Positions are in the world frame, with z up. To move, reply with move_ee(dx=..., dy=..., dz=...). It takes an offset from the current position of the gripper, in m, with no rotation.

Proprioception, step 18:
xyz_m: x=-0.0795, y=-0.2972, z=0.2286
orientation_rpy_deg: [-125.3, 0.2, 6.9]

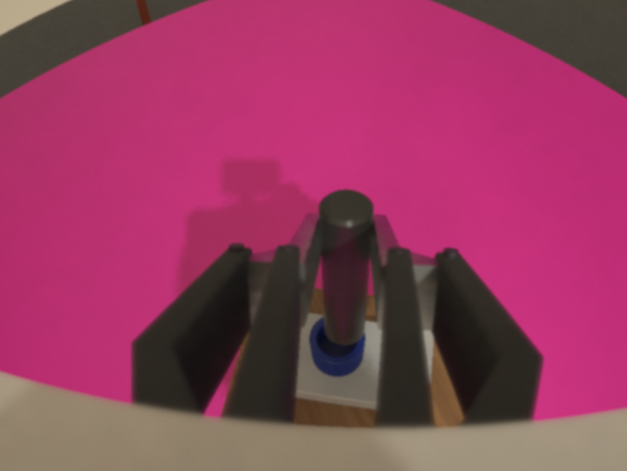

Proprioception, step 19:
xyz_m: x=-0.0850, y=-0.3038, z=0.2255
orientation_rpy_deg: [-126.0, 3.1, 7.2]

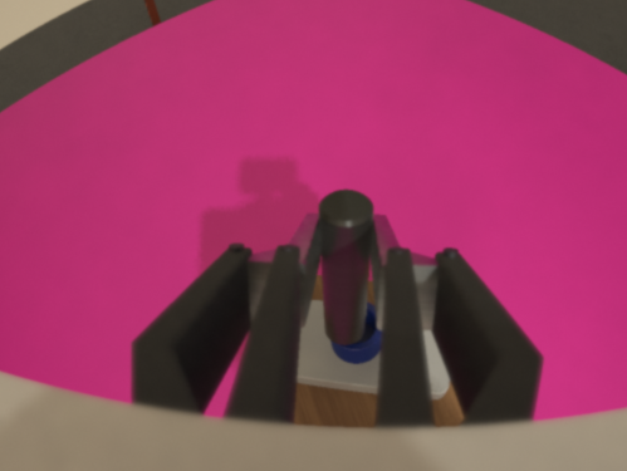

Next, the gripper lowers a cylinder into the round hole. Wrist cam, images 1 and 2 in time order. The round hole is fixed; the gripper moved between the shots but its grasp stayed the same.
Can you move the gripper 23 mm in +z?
move_ee(dx=0.0000, dy=0.0000, dz=0.0230)
